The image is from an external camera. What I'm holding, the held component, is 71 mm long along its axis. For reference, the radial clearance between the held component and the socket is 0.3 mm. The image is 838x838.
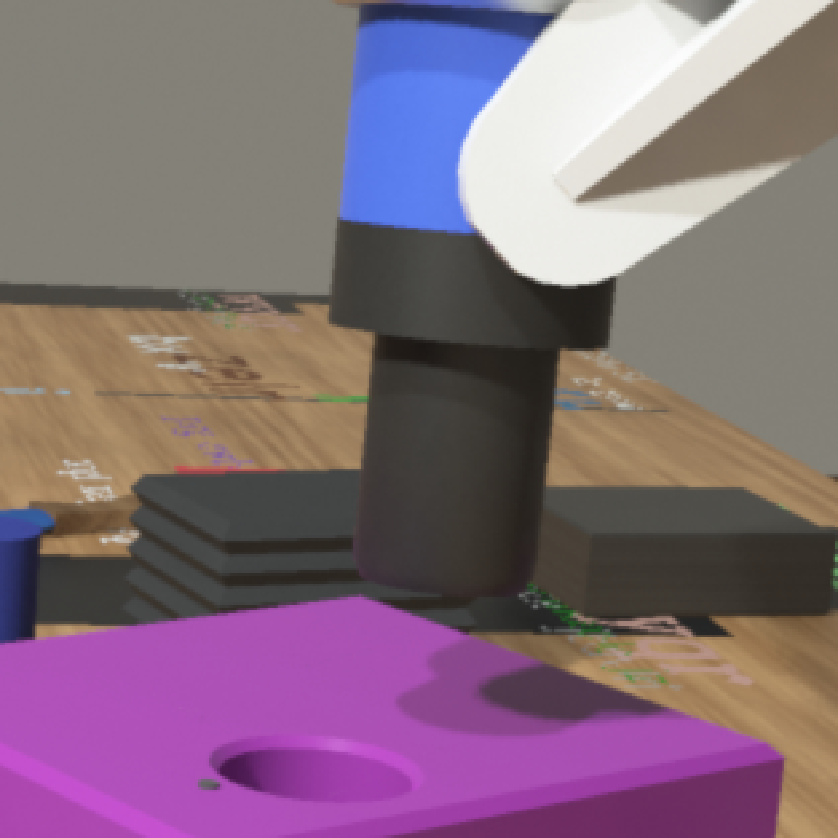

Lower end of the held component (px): (442, 582)
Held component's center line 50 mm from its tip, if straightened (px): (489, 68)
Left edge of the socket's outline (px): (219, 758)
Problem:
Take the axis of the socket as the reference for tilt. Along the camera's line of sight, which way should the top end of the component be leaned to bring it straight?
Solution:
Toward the camera
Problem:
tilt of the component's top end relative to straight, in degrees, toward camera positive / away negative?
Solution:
-5°
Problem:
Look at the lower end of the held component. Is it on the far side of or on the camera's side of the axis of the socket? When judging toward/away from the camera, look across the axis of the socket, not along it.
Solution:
Far side
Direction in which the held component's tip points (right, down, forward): [-0.08, 0.98, 0.16]
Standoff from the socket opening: 15.6 mm
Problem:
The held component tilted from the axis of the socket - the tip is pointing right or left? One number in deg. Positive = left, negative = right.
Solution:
1
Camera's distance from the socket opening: 28.0 cm
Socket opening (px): (316, 767)
